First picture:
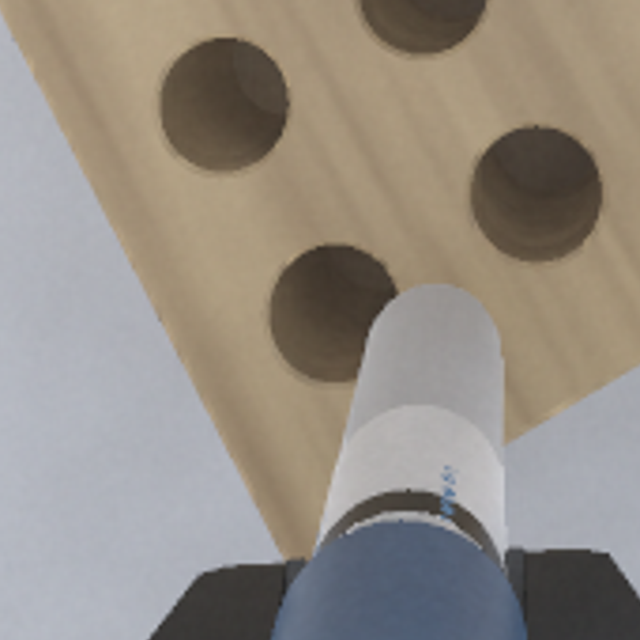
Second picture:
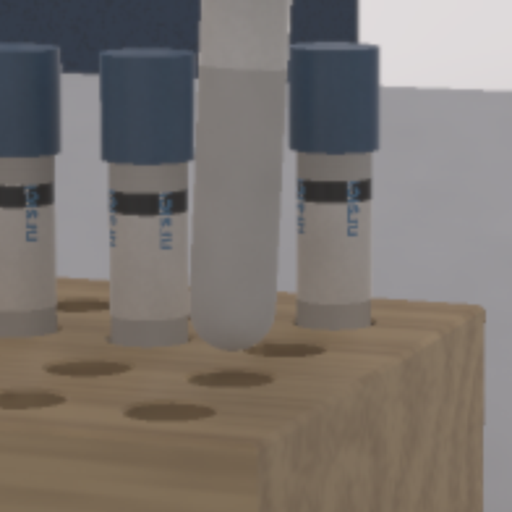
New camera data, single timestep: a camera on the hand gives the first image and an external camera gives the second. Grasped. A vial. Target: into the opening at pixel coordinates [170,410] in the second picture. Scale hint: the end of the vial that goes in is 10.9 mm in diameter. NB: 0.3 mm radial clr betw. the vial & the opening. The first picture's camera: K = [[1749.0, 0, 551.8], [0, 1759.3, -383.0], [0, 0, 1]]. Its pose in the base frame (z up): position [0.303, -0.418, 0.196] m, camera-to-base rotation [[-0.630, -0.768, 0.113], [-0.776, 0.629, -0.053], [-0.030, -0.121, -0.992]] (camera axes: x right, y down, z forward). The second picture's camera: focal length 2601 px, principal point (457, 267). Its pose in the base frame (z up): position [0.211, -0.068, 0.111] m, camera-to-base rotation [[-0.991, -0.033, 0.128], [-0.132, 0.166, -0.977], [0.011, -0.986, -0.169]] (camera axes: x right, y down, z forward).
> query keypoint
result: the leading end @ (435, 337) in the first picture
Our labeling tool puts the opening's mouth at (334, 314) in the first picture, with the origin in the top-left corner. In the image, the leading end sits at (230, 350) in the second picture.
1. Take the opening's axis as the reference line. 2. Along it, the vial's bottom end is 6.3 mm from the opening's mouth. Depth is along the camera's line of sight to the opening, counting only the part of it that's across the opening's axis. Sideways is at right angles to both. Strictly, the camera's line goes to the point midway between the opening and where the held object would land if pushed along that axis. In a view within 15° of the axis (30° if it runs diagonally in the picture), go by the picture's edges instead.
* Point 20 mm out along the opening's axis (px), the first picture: (293, 387)
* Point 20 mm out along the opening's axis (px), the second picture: (168, 248)
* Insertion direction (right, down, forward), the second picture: [-0.01, 0.99, 0.17]
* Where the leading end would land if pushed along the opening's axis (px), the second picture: (230, 399)
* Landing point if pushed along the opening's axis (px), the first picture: (442, 316)
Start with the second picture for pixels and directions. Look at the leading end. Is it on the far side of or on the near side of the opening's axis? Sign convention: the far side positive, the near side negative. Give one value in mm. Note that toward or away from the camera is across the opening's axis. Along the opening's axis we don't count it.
5.7
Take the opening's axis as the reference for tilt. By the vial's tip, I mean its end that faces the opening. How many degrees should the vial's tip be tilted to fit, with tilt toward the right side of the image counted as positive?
3°
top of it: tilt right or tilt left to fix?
left
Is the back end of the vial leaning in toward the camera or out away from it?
away
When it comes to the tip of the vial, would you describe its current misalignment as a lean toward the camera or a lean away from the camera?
Toward
